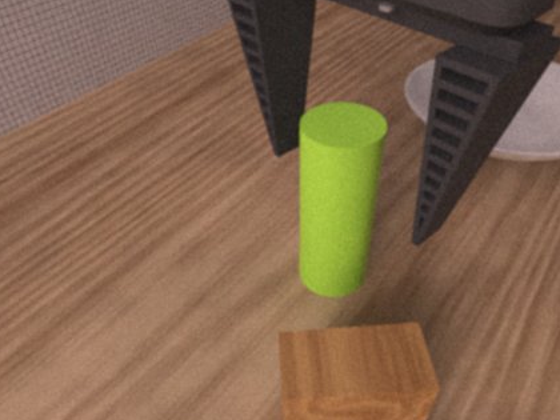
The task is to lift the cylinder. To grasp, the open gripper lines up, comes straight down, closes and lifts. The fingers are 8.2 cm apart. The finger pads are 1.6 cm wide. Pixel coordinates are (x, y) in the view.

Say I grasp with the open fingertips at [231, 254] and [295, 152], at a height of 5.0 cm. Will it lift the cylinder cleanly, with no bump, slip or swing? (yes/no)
no
